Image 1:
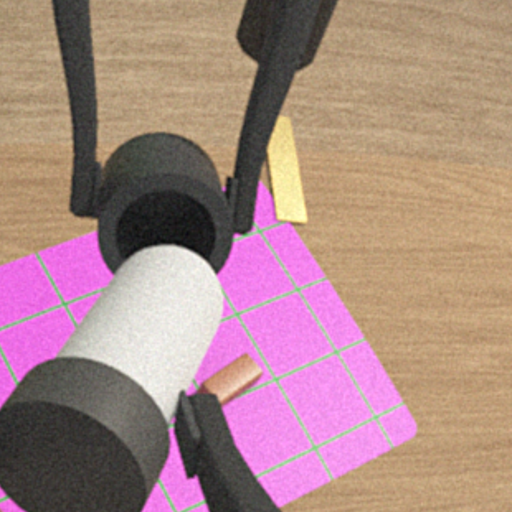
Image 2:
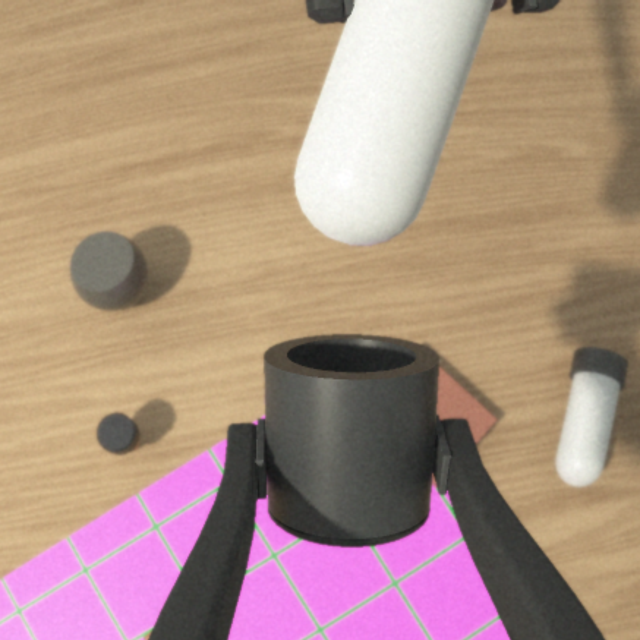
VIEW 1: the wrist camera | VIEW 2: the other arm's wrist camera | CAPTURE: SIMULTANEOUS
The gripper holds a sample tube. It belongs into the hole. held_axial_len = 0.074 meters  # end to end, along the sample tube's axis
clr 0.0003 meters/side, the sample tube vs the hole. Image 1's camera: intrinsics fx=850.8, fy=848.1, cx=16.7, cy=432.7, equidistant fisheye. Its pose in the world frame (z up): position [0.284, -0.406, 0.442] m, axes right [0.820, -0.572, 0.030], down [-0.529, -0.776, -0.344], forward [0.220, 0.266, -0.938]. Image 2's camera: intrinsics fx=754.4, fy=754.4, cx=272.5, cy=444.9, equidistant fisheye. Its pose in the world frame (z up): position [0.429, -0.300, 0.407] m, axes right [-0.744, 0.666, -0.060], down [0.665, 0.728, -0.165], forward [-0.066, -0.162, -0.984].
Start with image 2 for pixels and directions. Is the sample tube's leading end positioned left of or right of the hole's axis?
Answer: Left

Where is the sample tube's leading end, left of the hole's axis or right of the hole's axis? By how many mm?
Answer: Left, 3 mm

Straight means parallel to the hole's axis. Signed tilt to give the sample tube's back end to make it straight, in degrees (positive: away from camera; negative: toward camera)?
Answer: -7°

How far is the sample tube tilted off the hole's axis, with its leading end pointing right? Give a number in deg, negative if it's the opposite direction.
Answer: -19
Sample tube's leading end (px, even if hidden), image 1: (181, 276)
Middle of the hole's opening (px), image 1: (165, 236)
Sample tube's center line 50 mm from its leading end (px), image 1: (109, 395)
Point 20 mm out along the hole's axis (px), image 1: (169, 270)
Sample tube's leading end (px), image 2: (340, 241)
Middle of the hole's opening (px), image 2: (351, 354)
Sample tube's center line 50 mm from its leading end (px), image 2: (418, 18)
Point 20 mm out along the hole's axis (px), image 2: (352, 260)
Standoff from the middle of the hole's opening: 24 mm
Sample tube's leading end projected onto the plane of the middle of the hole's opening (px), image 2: (339, 355)
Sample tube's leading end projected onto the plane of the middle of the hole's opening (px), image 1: (175, 235)
